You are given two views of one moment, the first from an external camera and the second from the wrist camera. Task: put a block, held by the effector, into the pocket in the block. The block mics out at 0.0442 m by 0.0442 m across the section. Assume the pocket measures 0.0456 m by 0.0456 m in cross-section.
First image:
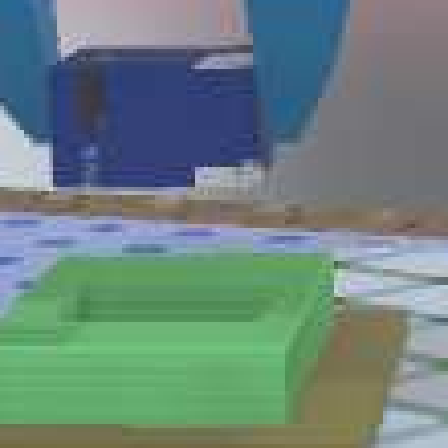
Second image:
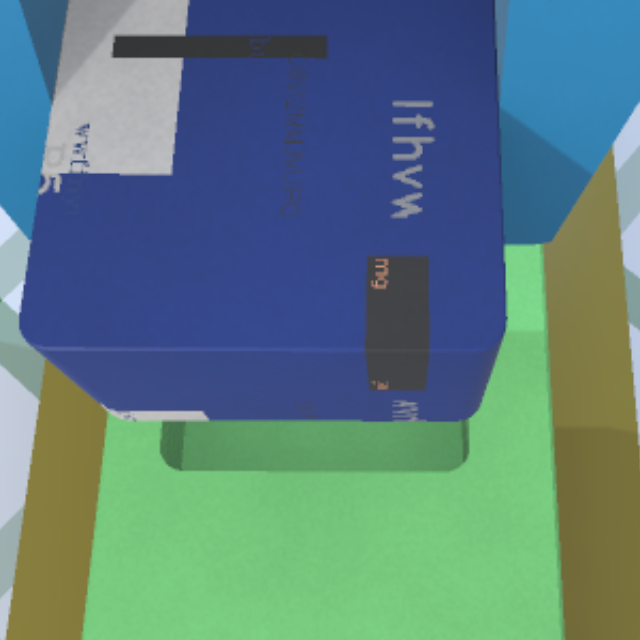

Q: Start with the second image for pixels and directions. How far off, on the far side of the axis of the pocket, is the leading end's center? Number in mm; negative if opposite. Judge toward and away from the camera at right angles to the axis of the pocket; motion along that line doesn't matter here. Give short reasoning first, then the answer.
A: The second image: leading end at x=299, y=247, pocket at x=319, y=324
The first image: leading end at x=166, y=173, pocket at x=169, y=301
Let g be the gap along the axis, d the offset away from the second image's camera, and s the offset to the right in the second image
s ≈ -0.2 mm
In the second image it looks 9.8 mm out along the axis: 0.36 g + 0.93 d = 9.8
In the first image it looks 28.0 mm out along the axis: 0.98 g - 0.18 d - 0.02 s = 28.0
Solving: g = 28.5 mm, d = -0.5 mm
Answer: -0.5

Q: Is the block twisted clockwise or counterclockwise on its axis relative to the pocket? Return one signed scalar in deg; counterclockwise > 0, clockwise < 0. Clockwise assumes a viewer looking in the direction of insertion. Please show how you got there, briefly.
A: Across its leading end, its midline runs from x=122, y=246 to x=478, y=248
Matched to the pocket, that would run from x=122, y=246 to x=478, y=248
So it's rolled about 0°
Answer: 0
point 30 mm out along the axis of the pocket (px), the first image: x=165, y=166
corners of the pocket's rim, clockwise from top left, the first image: x=85, y=282, x=281, y=282, x=259, y=321, x=49, y=320
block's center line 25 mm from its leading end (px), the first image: x=163, y=59
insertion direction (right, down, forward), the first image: [0.03, 0.97, 0.25]
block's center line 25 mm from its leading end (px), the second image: x=273, y=137
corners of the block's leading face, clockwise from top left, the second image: x=139, y=94, x=473, y=95, x=483, y=422, x=101, y=420
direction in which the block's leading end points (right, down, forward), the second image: [0.00, 0.34, 0.94]
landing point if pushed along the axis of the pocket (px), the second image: x=318, y=326
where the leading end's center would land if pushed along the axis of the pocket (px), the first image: x=169, y=300
